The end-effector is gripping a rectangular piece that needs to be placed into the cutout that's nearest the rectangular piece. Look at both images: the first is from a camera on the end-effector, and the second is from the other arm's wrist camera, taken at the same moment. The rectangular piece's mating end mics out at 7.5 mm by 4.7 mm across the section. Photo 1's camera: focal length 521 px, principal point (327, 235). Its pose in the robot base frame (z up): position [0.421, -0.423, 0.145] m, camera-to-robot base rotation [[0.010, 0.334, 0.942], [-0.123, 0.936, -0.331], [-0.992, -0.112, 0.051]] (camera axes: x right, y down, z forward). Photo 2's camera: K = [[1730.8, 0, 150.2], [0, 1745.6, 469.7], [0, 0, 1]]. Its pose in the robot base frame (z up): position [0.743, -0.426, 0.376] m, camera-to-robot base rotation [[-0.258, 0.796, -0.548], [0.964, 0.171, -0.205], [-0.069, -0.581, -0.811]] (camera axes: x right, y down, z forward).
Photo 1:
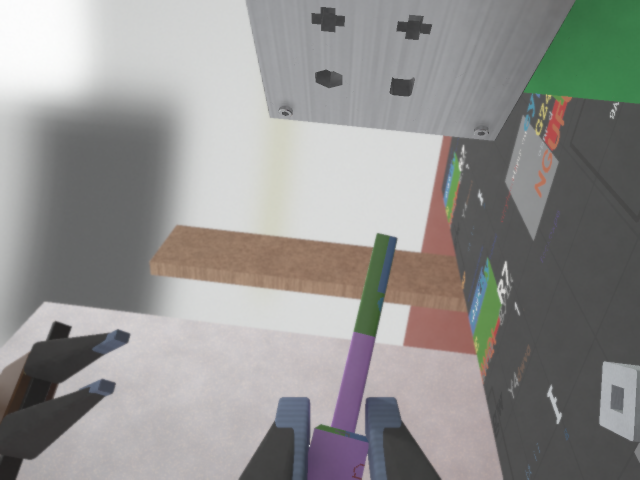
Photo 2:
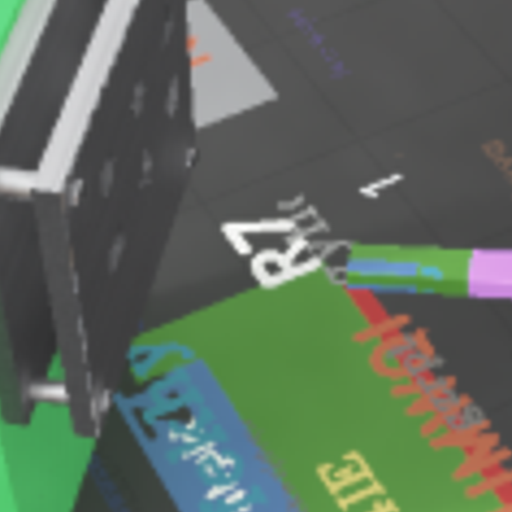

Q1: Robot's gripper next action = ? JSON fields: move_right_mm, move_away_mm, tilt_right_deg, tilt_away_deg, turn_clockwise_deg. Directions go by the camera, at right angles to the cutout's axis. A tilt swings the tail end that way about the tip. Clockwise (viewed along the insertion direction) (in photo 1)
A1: {"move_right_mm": 0.5, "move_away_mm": 3.9, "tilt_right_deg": 7, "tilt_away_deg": 1, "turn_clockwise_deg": 0}
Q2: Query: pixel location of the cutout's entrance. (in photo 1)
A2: (402, 86)
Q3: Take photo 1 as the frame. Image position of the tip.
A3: (385, 240)
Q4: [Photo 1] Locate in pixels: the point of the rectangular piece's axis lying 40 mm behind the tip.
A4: (343, 427)
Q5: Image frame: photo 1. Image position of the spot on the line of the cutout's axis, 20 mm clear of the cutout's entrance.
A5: (395, 155)
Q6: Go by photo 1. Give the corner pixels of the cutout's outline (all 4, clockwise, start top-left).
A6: (392, 74), (415, 76), (410, 96), (389, 94)
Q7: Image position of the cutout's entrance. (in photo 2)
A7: (116, 249)
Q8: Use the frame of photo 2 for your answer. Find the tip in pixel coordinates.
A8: (351, 266)
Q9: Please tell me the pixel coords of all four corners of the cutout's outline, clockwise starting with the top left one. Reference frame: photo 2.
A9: (121, 222), (124, 243), (112, 277), (109, 256)
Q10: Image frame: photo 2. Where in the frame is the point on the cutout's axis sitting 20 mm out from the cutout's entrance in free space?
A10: (220, 265)
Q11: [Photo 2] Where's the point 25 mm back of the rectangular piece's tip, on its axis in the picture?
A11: (488, 274)
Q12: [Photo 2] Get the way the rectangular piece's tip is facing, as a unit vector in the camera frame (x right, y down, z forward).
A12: [-0.95, -0.09, 0.30]
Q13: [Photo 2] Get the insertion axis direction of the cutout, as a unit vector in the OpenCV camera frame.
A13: [-0.96, -0.17, 0.20]
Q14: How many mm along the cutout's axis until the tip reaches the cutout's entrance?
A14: 44 mm
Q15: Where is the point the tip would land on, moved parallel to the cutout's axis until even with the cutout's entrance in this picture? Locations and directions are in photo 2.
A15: (122, 231)
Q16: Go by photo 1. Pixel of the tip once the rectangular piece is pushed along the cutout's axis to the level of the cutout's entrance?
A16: (400, 76)
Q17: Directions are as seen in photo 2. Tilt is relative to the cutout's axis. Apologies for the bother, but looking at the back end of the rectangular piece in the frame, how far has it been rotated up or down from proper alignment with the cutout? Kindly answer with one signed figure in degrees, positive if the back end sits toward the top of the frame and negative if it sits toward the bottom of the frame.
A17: +5°
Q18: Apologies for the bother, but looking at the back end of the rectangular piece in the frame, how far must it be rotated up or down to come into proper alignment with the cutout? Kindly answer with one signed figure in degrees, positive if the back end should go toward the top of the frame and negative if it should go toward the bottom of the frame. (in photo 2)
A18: -5°
